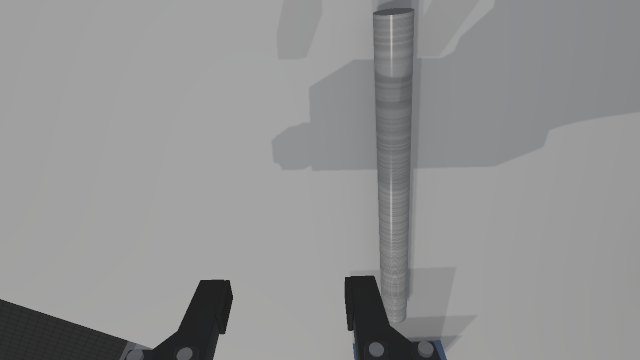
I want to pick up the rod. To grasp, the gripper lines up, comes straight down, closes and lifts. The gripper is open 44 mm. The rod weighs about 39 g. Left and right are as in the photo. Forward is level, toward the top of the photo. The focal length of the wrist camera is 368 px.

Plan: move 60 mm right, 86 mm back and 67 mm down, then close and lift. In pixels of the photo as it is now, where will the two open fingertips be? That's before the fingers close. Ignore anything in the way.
(355, 298) and (421, 297)

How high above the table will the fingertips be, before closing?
8 mm

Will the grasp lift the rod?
Yes.

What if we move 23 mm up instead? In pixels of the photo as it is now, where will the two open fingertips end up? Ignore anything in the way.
(219, 341) and (349, 337)

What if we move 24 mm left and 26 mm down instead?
(187, 243) and (285, 240)

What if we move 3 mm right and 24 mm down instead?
(248, 246) and (347, 244)

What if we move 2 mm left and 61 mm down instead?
(249, 199) and (332, 197)
